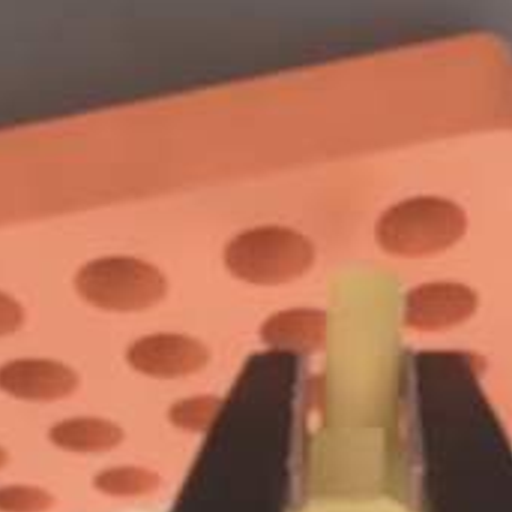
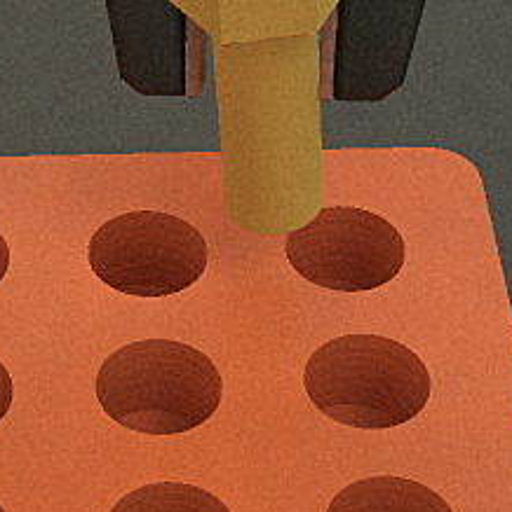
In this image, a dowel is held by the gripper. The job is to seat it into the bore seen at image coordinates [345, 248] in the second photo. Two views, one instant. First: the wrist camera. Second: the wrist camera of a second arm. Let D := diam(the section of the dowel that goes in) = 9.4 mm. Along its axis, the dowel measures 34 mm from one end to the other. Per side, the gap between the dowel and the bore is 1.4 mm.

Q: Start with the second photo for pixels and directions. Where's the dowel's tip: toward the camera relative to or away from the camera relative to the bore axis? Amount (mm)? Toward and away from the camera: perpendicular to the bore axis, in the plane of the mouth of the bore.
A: toward, 2.4 mm
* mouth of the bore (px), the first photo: (420, 228)
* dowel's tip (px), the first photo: (367, 279)
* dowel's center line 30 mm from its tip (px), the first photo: (356, 496)
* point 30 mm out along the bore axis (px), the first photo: (454, 433)
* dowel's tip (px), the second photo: (275, 211)
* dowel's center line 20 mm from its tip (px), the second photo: (265, 40)
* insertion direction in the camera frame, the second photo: [-0.01, 0.54, 0.84]
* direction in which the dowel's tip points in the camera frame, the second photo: [0.13, 0.55, 0.83]
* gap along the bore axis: 6.0 mm
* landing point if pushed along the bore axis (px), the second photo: (269, 255)
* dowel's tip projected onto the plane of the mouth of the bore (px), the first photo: (362, 243)
